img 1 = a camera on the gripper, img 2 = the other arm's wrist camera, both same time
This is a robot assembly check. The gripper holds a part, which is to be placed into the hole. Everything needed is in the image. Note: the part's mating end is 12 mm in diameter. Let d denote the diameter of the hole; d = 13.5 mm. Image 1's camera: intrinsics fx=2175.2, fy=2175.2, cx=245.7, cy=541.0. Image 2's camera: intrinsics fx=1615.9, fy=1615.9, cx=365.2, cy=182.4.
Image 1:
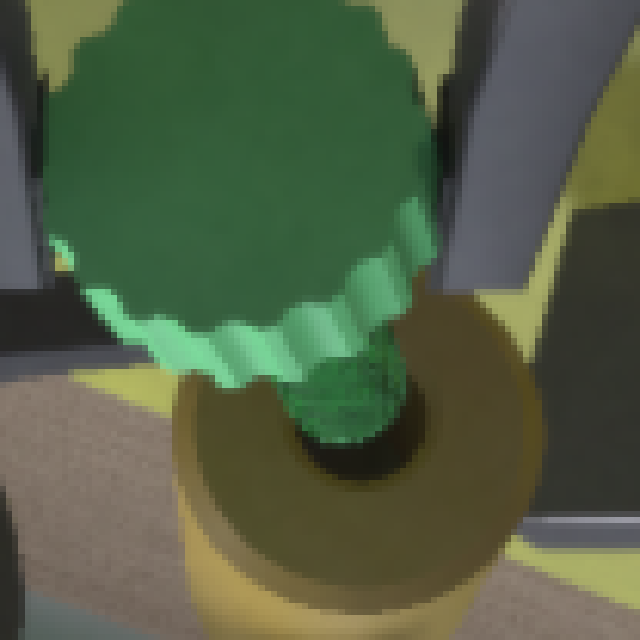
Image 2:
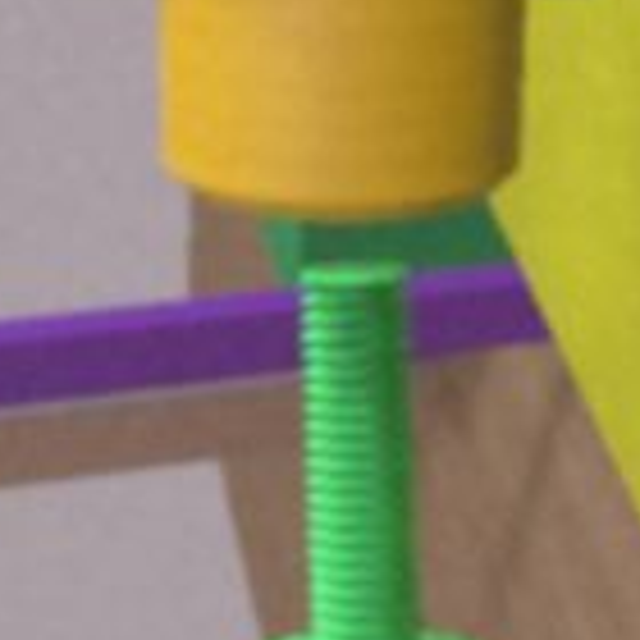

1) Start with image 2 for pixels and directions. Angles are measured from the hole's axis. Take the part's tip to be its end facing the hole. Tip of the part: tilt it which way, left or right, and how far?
2° to the right

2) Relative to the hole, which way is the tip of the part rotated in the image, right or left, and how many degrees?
Left, 2 degrees

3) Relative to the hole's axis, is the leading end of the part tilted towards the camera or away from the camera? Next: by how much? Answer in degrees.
Away, 12°

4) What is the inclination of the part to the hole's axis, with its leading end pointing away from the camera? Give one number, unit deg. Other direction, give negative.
12
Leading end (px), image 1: (346, 384)
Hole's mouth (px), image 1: (361, 412)
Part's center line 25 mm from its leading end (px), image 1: (300, 292)
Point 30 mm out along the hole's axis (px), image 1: (381, 321)
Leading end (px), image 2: (355, 268)
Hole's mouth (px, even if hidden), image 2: (354, 177)
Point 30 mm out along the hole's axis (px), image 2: (351, 441)
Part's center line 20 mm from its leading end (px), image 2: (361, 455)
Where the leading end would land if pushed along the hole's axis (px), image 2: (356, 181)
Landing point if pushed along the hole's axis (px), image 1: (341, 410)
